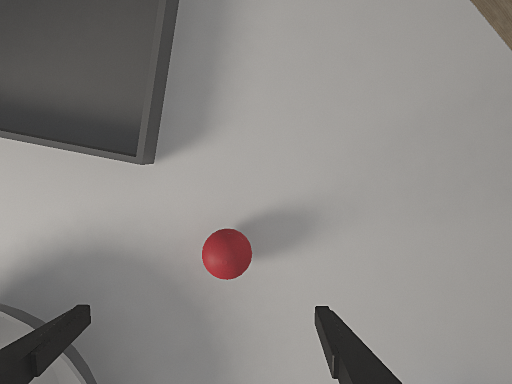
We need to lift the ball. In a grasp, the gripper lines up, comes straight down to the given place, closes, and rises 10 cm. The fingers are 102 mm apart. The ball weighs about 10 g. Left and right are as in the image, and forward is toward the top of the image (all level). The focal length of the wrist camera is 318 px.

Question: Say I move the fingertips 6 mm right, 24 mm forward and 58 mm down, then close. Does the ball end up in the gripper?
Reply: No
